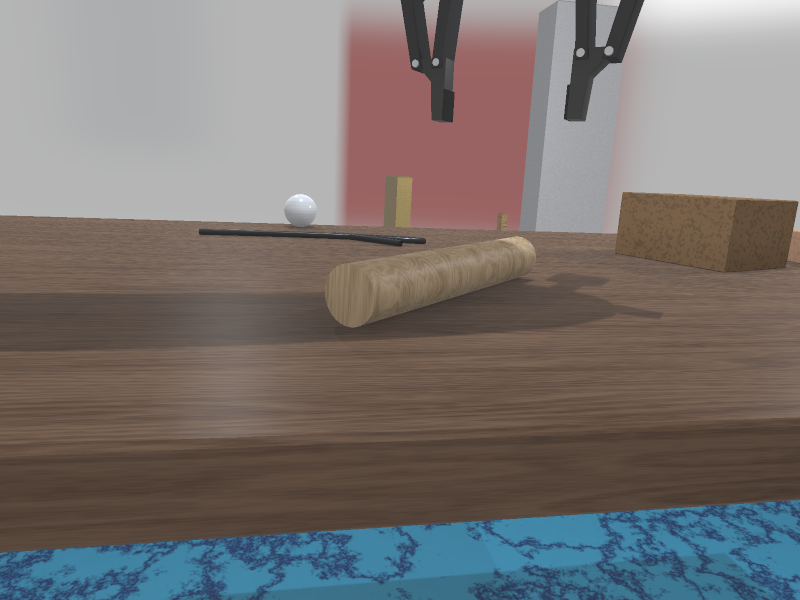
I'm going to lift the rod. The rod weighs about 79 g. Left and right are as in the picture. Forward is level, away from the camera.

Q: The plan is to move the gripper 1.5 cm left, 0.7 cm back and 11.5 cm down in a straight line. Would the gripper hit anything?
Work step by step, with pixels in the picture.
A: Path of the gripper's tip: (504, 120) to (468, 304)
Height above the table: 10.5 cm to -1.1 cm
After 10.6 cm, a finger hits the table at (533, 296).
Answer: Yes.
